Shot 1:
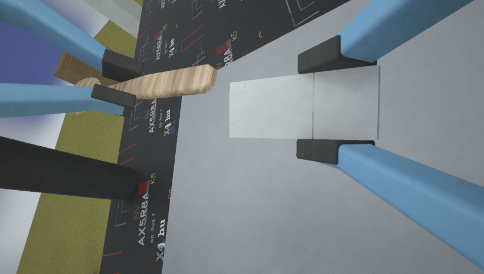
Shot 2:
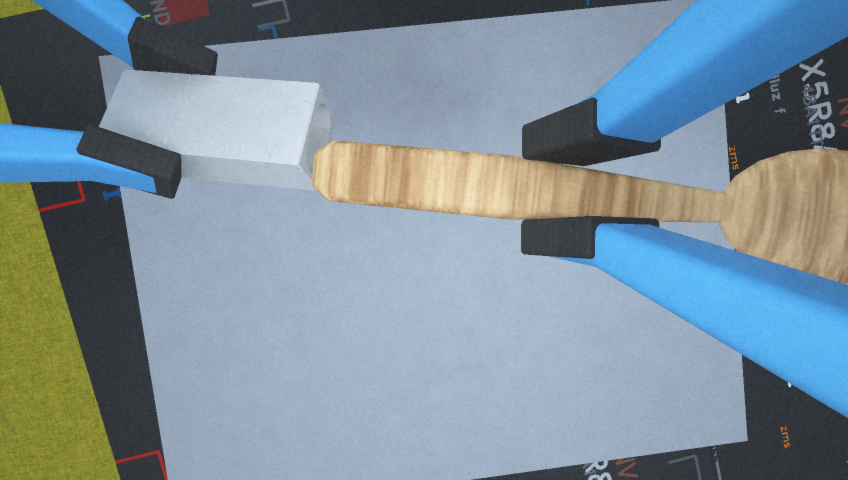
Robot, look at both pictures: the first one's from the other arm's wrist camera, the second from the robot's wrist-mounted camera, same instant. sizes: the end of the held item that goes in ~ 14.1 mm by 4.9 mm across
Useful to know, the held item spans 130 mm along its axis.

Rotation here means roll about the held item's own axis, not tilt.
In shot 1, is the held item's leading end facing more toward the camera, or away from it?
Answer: toward
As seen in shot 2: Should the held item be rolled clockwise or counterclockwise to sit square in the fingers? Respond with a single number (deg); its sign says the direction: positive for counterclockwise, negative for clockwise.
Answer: -0.1
